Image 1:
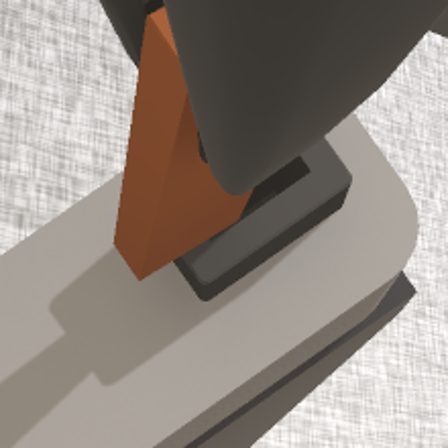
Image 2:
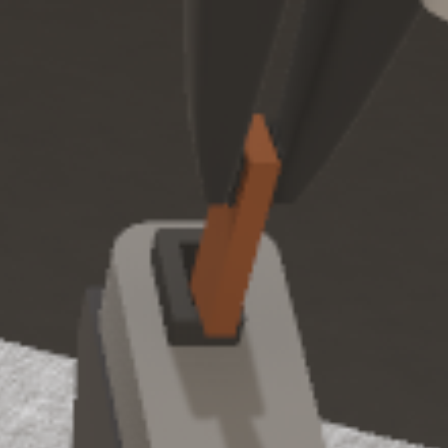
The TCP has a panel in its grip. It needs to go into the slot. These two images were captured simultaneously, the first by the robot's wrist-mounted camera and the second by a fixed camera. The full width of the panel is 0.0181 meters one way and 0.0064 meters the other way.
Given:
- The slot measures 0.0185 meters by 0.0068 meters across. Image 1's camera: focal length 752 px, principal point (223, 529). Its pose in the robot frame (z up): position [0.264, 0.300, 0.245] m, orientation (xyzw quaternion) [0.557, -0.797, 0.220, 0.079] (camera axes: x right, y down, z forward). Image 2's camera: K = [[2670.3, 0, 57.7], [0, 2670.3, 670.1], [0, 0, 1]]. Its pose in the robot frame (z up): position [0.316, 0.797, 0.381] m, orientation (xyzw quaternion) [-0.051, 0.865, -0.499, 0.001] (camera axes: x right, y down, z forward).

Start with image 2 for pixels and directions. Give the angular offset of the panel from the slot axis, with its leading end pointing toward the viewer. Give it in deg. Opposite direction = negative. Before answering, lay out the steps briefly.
If it were straight, the panel would be seen about 43° from end-on
It's seen about 54° from end-on
Its rear end leans 54 - 43 = 11° away from the viewer, so its leading end points toward the viewer
Final answer: 11
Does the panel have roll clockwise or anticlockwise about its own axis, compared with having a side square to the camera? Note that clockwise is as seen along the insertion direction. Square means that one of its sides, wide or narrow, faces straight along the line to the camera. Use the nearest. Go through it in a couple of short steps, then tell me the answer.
Across its leading end, its midline runs from (197, 311) to (225, 311)
Square to the camera, that would run from (197, 307) to (225, 315)
So it's rolled about 20° anticlockwise
Final answer: Anticlockwise
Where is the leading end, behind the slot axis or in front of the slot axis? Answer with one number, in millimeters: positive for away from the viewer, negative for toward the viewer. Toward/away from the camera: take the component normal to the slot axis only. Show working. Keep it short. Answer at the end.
Image 2: leading end at (211, 311), slot at (200, 273)
Image 1: leading end at (176, 232), slot at (247, 188)
Let g be the gap along the axis, d the offset away from image 2's camera, and s the offset to the right in image 2
s ≈ 4.5 mm
In image 2 it looks -7.4 mm out along the axis: 0.69 g + 0.72 d = -7.4
In image 1 it looks -9.7 mm across the axis (right is positive): 0.93 d + 0.36 s = -9.7
Solving: g = 2.0 mm, d = -12.2 mm
Final answer: -12.2
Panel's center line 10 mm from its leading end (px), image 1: (187, 199)
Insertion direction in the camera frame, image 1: [-0.02, 0.01, 1.00]
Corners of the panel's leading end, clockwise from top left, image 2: (189, 285), (217, 286), (234, 337), (206, 336)
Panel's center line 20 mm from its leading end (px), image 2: (230, 237)
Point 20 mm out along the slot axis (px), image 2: (215, 211)
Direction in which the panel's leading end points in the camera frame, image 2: [-0.17, 0.70, 0.69]
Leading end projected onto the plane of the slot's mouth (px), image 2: (210, 317)
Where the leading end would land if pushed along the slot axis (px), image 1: (177, 237)
